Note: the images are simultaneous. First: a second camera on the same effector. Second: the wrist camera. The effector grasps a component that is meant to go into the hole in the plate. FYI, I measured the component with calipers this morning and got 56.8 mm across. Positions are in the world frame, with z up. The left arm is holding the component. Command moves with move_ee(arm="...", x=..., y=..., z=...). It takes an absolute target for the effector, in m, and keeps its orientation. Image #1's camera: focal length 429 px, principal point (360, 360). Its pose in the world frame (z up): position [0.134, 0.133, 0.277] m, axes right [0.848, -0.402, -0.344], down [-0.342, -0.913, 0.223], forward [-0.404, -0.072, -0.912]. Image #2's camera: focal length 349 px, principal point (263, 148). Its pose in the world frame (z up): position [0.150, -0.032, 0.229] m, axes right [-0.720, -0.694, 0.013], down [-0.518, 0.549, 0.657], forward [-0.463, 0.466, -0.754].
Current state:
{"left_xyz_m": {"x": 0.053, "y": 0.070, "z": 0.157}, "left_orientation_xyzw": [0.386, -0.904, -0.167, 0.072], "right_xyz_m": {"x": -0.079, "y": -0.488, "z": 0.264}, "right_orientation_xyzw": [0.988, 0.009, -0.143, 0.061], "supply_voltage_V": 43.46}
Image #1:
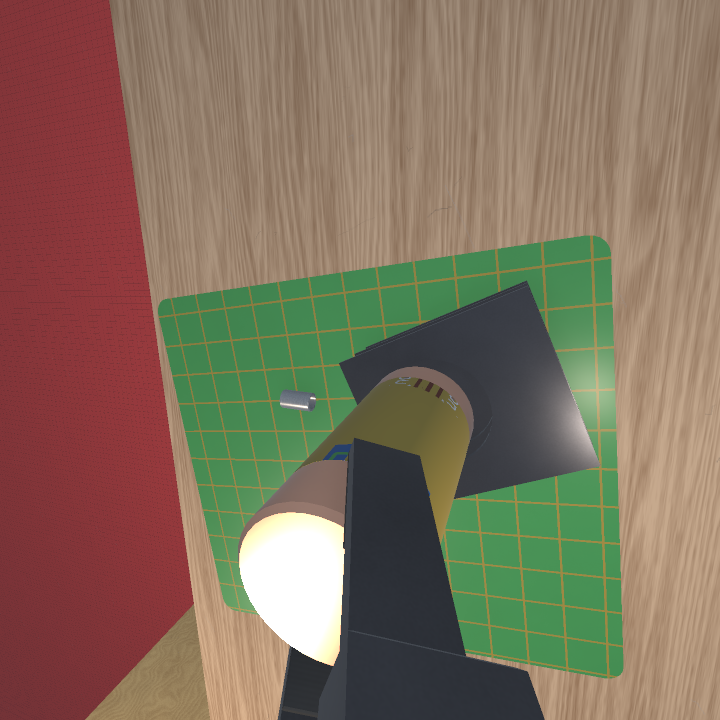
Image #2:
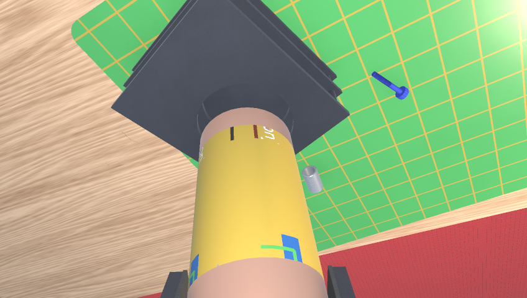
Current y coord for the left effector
0.070 m

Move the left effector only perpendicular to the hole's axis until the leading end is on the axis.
move_ee(arm="left", x=0.058, y=0.066, z=0.157)

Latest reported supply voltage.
43.46 V
